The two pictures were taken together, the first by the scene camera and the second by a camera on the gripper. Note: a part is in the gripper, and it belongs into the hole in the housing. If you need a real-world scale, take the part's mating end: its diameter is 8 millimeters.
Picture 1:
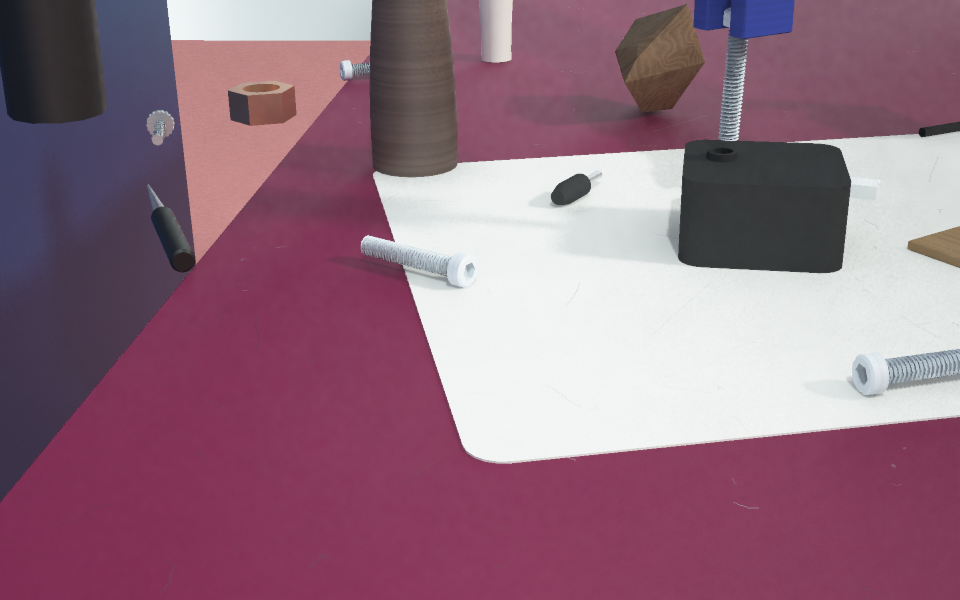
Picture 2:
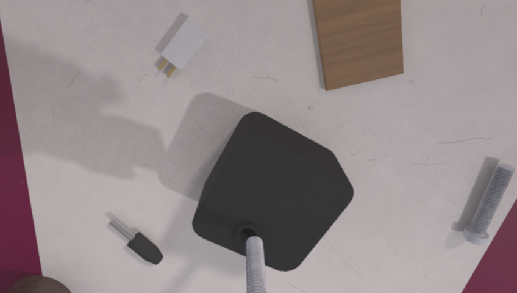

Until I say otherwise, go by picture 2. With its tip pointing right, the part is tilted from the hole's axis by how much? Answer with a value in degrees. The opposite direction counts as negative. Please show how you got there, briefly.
Tip at (254, 242)
20 mm back along its center line: (256, 276)
If it were straight, that would be at (253, 276)
The difference has a component of 2.3 px right
At about 2.48 px/mm, that's 2.3 / 2.48 = 0.9 mm
Its rear end leans asin(0.9 / 20) = 3° that way, so its tip points left
=> -3
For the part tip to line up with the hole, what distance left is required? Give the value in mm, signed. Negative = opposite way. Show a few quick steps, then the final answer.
Tip at (254, 242), hole at (247, 235)
Gap along the axis ≈ 5.7 mm
Pushed straight in, it lands at (254, 234)
Its miss has a component of 6.6 px right
Scale that way ≈ 2.07 px/mm
Offset = 6.6 / 2.07 = 3.2 mm
=> 3.2
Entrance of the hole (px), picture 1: (722, 150)
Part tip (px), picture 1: (728, 138)
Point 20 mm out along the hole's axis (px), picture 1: (725, 101)
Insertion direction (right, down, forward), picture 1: [0.01, 0.92, 0.39]
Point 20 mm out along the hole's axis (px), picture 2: (246, 266)
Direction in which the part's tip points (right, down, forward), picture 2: [-0.05, -0.38, 0.92]
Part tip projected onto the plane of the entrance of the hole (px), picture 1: (727, 152)
